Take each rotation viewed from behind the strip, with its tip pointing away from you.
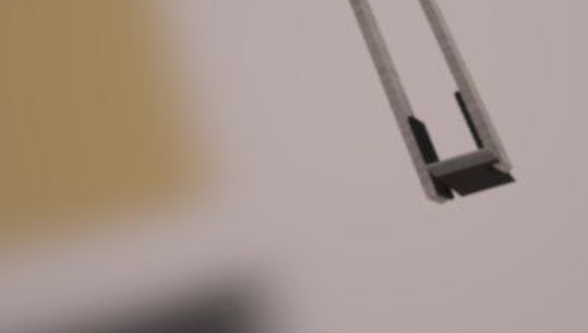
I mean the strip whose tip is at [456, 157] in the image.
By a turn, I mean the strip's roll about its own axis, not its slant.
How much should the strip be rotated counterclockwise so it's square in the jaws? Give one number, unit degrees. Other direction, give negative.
-8.3
